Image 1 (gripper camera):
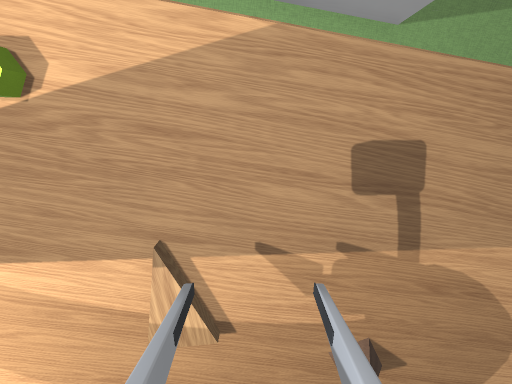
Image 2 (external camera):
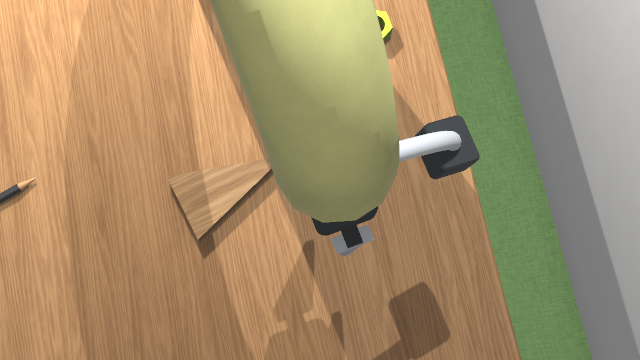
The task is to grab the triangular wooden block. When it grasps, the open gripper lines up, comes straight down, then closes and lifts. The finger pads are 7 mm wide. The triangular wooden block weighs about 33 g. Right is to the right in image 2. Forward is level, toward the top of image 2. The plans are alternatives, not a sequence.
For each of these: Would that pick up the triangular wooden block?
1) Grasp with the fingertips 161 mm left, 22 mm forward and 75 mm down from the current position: No.
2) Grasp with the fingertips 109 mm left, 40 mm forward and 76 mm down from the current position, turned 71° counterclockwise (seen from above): No.
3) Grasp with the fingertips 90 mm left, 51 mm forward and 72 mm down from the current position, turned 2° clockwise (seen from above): Yes.
